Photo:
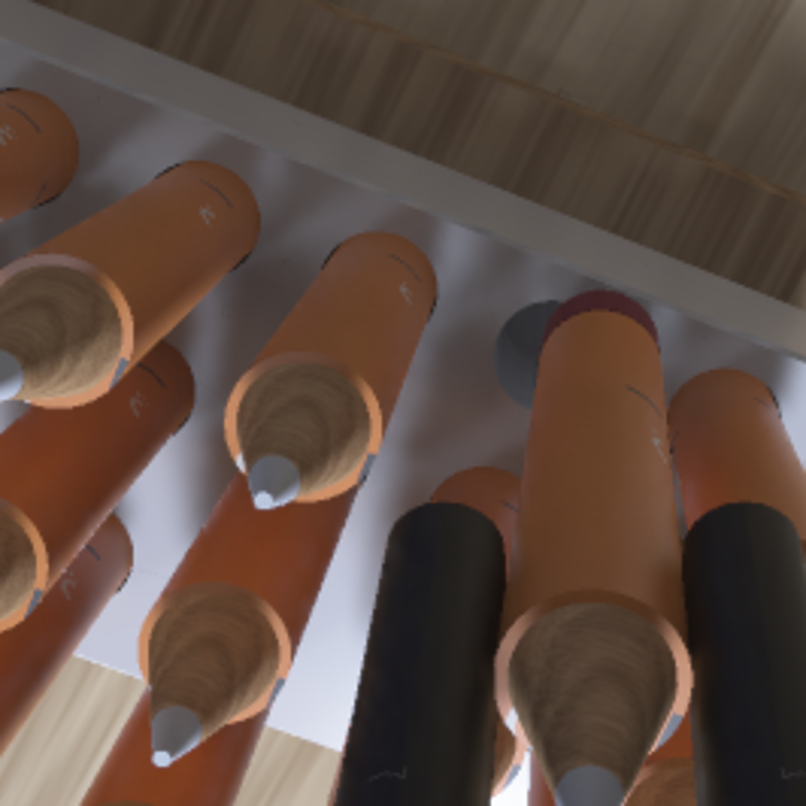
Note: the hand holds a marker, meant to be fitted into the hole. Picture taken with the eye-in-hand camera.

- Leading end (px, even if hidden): (600, 343)
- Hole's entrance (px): (552, 358)
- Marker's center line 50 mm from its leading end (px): (597, 484)
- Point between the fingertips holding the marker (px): (593, 565)
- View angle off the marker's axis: 18°
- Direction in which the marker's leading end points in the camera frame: [0.01, -0.21, 0.98]
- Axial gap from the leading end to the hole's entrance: 8.3 mm
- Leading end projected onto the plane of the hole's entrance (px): (599, 328)
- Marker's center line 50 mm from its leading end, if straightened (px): (610, 465)
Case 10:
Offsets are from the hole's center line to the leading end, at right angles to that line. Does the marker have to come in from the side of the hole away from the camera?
No
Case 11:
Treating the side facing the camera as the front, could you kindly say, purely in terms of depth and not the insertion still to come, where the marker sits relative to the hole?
In front of it
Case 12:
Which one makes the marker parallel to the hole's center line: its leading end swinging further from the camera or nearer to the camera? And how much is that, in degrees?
Further, 3°
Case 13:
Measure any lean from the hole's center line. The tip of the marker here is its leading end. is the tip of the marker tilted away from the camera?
no
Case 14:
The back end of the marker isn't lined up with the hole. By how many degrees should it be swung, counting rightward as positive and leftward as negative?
+2°
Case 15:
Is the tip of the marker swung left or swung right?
It's swung right.
